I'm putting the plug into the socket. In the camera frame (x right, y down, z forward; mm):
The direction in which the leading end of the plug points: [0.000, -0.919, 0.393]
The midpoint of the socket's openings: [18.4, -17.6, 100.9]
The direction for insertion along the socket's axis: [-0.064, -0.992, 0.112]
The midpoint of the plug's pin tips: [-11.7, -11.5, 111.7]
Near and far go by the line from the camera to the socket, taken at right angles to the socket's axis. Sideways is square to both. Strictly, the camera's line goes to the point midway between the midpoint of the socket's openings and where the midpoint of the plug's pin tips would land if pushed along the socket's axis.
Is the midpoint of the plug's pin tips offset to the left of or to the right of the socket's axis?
left
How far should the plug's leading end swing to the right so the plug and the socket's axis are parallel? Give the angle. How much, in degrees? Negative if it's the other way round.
-3
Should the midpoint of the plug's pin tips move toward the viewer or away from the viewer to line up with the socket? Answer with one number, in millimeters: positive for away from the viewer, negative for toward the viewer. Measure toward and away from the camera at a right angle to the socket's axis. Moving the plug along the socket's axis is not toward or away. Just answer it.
-9.9
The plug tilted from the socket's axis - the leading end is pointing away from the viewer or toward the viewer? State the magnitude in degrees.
away, 17°
